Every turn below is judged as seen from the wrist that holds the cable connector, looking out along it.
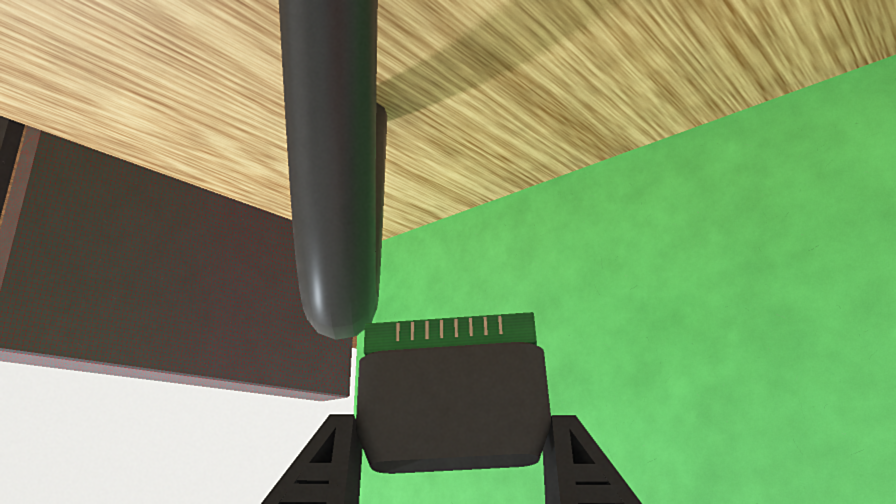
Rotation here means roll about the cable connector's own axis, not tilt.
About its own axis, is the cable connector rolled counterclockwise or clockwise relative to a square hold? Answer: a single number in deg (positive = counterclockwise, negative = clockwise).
6

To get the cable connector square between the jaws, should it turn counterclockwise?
no
